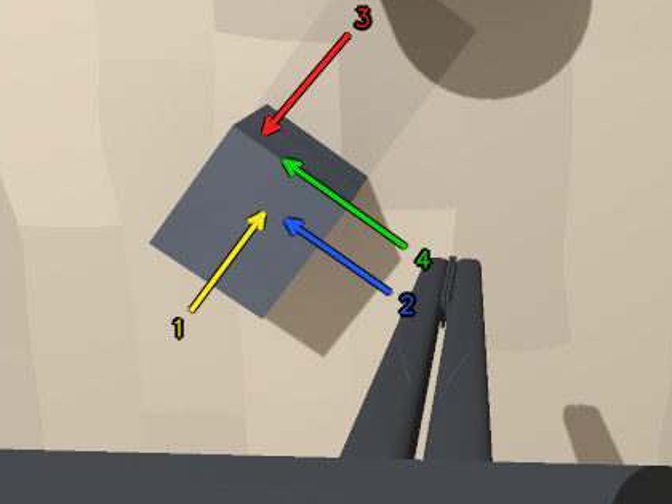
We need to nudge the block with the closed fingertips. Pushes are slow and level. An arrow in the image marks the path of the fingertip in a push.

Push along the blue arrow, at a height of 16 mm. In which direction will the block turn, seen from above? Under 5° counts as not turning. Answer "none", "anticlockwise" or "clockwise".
none
